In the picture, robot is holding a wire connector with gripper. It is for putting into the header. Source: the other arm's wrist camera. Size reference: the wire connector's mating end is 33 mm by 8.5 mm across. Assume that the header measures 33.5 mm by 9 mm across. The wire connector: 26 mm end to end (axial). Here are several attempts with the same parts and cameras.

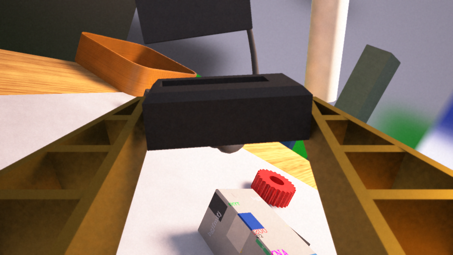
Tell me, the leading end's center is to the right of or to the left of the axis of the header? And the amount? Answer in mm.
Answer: left, 4 mm
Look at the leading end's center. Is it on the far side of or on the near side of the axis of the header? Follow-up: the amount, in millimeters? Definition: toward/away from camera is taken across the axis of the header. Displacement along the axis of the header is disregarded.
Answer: far side, 4 mm
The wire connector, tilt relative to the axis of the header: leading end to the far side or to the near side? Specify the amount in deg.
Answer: far side, 1 degree
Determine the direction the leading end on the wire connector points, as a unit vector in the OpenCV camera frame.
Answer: [0.13, 0.93, 0.35]
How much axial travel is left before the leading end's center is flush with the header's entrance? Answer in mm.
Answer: 14 mm

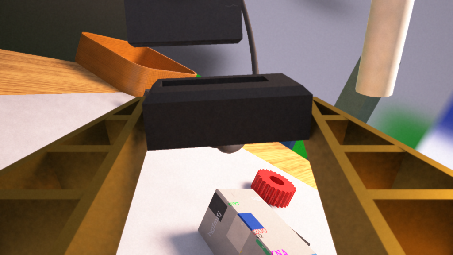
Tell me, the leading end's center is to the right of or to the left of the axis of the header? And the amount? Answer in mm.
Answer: left, 8 mm
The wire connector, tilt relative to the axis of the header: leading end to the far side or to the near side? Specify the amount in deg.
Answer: near side, 12 degrees
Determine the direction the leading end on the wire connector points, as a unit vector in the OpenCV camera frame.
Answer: [0.05, 0.99, 0.14]
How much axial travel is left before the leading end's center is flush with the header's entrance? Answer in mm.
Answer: 12 mm

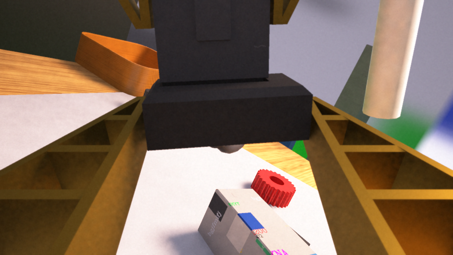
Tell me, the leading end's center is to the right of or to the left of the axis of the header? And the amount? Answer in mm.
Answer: 0 mm
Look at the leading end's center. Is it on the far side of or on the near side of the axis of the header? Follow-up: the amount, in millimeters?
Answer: 0 mm
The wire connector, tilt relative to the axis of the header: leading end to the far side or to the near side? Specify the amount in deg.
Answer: 0 degrees
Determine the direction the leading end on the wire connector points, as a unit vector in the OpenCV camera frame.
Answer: [0.03, 0.94, 0.33]
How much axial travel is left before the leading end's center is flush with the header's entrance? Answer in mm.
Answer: 1 mm

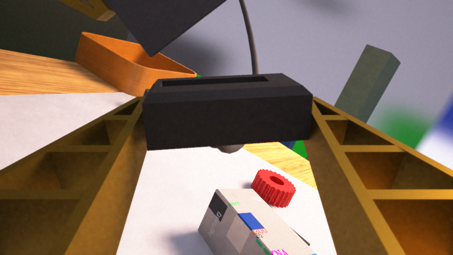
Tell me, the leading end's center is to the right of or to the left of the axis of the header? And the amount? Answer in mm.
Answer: left, 4 mm
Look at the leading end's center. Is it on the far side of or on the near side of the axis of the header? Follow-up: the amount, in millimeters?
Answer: near side, 4 mm
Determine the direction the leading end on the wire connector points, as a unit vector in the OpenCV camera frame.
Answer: [0.58, 0.76, 0.30]
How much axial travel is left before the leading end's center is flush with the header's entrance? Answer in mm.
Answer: 18 mm
